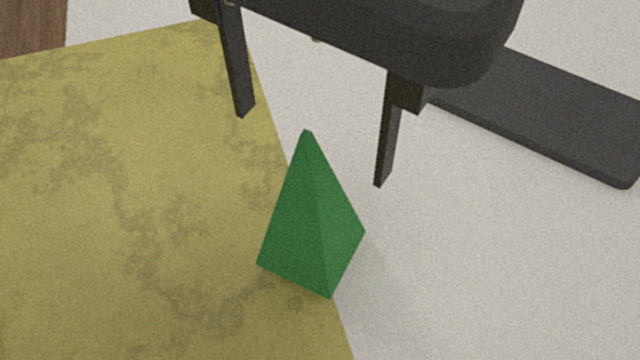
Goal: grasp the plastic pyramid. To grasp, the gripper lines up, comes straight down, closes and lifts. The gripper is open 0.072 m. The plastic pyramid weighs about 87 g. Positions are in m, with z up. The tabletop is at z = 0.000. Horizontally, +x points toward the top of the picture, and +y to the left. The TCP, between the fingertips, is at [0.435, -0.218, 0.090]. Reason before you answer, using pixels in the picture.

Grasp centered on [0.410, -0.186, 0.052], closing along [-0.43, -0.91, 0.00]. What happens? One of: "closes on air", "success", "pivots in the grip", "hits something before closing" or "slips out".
Open fingertips: [188, 204] and [313, 257]
Their height above the table: 0.052 m
Way in: clear.
Between the pads: nothing. They close 0.007 m to the side of it.
Answer: closes on air
